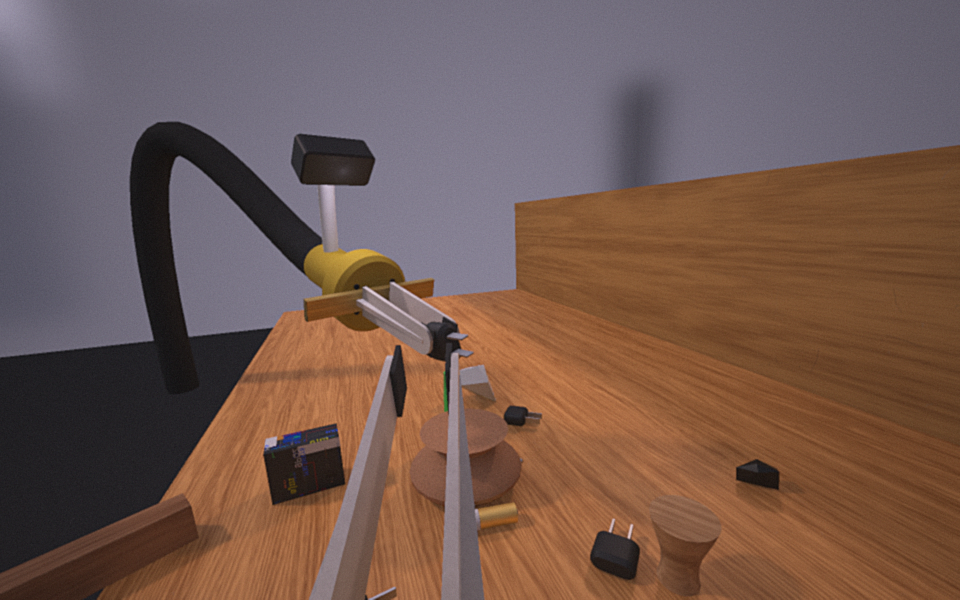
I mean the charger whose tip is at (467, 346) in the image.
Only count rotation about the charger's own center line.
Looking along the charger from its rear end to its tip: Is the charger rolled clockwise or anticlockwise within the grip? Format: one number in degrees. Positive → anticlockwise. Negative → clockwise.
-12
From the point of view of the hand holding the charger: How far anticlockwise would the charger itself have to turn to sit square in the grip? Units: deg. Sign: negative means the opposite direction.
12
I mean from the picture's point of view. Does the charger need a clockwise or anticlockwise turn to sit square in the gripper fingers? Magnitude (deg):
Clockwise, 12°
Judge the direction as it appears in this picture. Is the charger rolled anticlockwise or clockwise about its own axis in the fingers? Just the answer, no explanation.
Anticlockwise
